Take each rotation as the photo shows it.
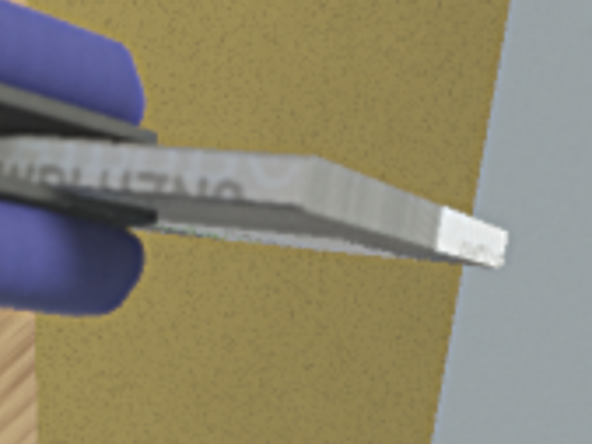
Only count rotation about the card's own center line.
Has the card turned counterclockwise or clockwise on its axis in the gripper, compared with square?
clockwise
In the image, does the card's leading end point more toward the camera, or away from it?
away
